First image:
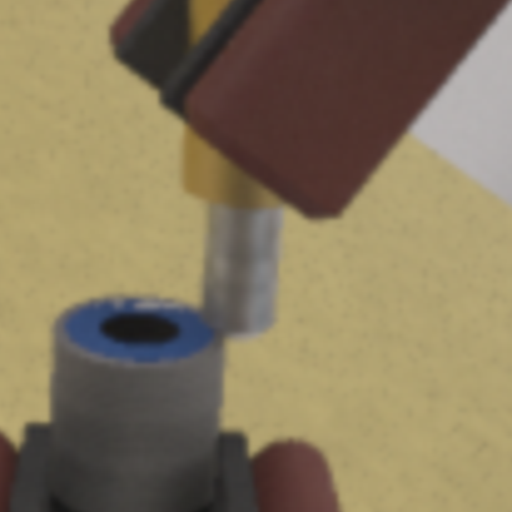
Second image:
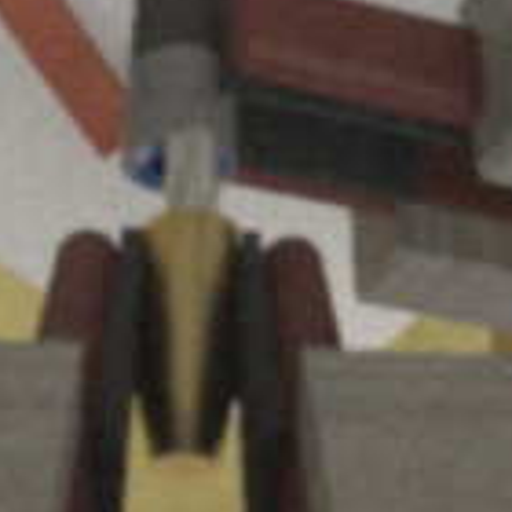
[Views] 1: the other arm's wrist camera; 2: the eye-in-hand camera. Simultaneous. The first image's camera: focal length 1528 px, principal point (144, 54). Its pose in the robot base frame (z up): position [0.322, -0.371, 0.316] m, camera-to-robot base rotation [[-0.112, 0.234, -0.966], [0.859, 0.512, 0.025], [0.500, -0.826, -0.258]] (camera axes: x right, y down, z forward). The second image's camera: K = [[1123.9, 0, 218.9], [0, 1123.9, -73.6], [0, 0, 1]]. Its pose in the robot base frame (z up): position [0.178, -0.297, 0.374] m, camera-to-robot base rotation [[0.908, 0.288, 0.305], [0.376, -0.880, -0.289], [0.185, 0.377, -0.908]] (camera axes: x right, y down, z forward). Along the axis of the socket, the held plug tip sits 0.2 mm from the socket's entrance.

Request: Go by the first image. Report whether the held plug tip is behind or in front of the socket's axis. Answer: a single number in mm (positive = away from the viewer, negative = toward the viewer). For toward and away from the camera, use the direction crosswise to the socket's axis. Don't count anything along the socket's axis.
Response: 1

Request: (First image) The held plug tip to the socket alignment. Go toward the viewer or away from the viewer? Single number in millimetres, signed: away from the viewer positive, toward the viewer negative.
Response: -1

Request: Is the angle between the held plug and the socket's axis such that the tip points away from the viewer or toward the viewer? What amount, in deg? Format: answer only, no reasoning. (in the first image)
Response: 0°

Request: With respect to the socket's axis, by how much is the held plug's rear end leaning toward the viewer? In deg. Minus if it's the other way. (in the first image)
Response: 0

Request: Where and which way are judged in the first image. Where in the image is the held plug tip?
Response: (236, 328)

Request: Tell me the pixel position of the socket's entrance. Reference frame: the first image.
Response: (139, 329)

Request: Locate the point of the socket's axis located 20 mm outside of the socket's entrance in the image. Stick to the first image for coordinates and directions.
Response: (153, 63)

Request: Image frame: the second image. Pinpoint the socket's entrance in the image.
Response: (178, 167)

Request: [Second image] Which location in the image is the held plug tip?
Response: (193, 135)

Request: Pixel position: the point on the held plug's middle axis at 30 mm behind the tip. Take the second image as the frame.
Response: (184, 430)

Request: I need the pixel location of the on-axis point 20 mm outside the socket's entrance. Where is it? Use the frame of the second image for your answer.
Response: (171, 346)

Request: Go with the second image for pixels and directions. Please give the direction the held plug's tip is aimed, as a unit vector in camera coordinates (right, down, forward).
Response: [0.01, -0.74, 0.67]

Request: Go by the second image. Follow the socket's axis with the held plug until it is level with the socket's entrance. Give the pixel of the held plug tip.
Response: (193, 133)

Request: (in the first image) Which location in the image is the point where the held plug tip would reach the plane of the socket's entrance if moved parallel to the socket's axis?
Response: (236, 330)

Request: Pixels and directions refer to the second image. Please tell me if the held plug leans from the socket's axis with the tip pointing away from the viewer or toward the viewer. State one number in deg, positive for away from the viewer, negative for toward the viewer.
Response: 0
